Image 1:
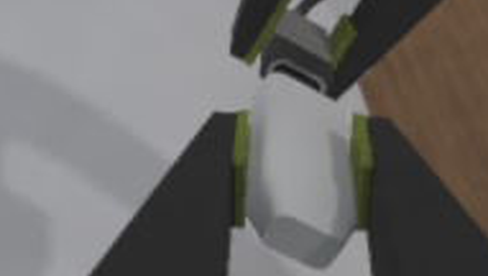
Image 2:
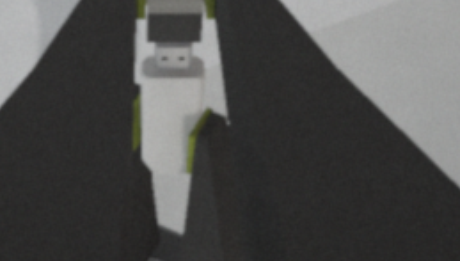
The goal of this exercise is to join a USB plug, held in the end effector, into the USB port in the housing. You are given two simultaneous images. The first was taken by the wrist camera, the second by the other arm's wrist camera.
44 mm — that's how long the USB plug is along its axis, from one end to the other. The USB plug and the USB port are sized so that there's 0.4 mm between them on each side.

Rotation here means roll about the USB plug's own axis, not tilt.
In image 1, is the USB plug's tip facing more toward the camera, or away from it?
away

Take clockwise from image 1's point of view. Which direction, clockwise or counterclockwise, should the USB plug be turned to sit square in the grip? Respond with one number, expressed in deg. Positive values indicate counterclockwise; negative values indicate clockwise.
28.2

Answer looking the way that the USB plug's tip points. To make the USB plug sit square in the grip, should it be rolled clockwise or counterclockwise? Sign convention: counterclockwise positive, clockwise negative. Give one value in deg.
28.2

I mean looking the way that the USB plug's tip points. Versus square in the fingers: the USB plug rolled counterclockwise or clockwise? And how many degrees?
28.2 degrees clockwise

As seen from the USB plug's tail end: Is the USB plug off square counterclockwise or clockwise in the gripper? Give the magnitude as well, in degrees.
28.2 degrees clockwise
